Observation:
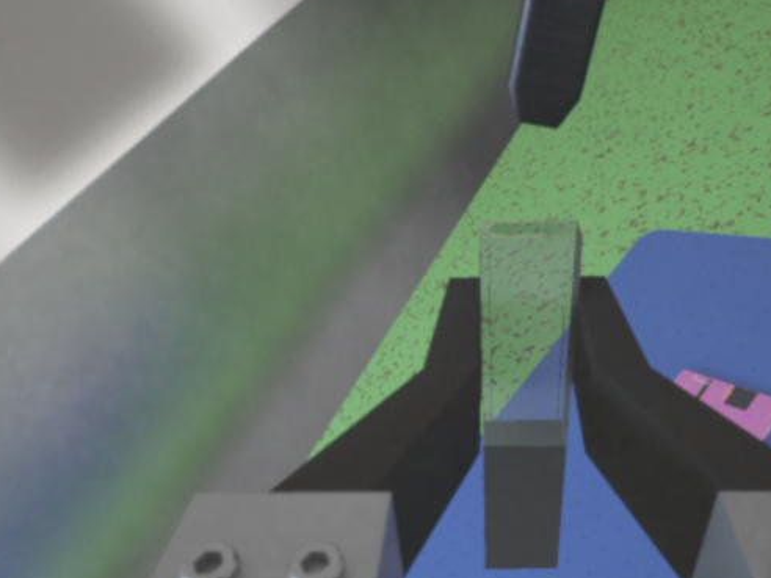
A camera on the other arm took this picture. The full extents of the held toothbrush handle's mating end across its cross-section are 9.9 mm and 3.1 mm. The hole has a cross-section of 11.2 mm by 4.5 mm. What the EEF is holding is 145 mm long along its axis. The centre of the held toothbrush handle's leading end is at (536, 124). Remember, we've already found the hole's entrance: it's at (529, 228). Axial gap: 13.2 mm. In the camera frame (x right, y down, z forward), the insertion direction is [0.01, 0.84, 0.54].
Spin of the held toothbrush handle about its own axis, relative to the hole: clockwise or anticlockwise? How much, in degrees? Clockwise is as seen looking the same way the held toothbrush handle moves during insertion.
6 deg anticlockwise
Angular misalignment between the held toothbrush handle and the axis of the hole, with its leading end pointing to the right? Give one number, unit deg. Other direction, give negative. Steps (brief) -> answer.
Leading end at (536, 124)
10 mm back along its center line: (555, 39)
If it were straight, that would be at (538, 37)
The difference has a component of 16.3 px to the right
At about 8.3 px/mm, that's 16.3 / 8.3 = 2.0 mm
Its back end leans asin(2.0 / 10) = 12° that way, so its leading end points to the left
So: -12
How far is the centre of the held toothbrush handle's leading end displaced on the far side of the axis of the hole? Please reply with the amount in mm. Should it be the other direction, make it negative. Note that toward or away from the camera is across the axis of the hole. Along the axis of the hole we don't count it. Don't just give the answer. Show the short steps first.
Leading end at (536, 124), hole at (529, 228)
Gap along the axis ≈ 13.2 mm
Pushed straight in, it lands at (533, 222)
Its miss has a component of 5.7 px further from the camera
Scale that way ≈ 2.52 px/mm
Offset = 5.7 / 2.52 = 2.3 mm
So: 2.3
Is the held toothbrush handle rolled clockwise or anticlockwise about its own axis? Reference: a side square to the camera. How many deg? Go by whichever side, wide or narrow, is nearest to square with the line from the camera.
12 deg anticlockwise
